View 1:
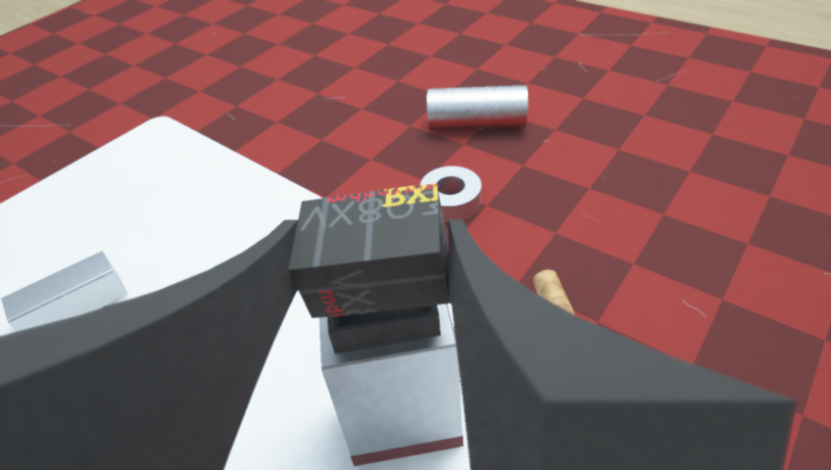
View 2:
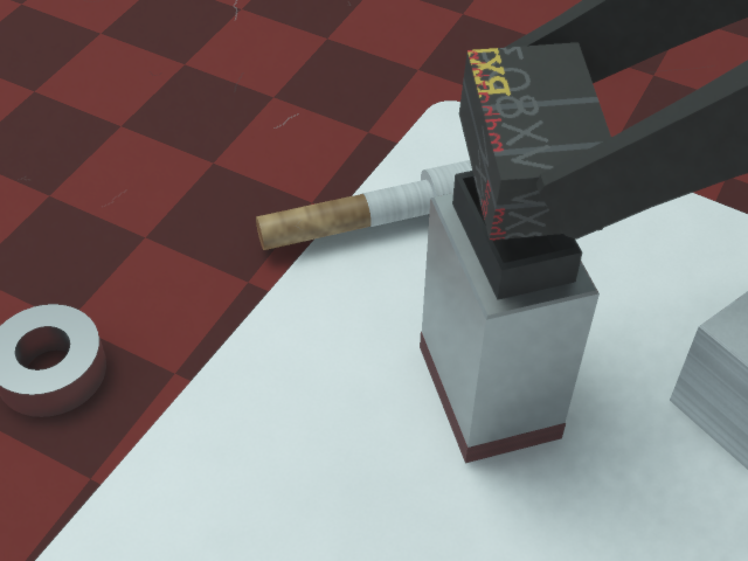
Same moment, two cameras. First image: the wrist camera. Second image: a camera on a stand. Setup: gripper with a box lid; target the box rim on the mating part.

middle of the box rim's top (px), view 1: [380, 297]
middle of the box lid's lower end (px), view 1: [382, 275]
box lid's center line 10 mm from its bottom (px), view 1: [373, 248]
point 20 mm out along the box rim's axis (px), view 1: [370, 244]
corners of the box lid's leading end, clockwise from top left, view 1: [322, 250], [447, 235], [450, 304], [312, 319]
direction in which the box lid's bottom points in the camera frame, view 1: [0.17, 0.69, 0.70]
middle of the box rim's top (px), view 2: [516, 211]
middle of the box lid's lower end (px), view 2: [527, 170]
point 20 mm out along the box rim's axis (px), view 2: [528, 141]
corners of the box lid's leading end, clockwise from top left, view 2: [458, 114], [562, 106], [602, 231], [489, 241]
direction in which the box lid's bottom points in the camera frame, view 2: [-0.03, 0.57, 0.82]
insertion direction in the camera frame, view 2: [0.00, 0.64, 0.77]
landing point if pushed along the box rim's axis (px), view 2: [522, 205]
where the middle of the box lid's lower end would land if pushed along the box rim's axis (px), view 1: [386, 301]

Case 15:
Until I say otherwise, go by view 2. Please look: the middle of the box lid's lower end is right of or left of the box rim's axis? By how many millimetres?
right, 0.8 mm

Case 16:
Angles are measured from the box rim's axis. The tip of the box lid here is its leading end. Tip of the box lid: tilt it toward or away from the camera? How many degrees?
Toward, 5°

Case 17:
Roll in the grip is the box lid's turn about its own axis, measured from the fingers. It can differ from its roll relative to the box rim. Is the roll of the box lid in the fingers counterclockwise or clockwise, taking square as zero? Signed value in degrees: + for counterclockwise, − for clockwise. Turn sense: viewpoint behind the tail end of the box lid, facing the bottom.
0

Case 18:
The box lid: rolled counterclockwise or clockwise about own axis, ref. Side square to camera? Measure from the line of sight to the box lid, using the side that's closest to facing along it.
counterclockwise

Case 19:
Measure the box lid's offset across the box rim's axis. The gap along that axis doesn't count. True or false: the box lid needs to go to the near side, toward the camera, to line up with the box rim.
True

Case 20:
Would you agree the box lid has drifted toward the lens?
No

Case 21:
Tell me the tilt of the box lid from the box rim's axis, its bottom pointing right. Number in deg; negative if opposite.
-2

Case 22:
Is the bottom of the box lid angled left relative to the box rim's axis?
yes

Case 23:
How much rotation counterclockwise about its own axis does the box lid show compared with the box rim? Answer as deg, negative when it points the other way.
-9
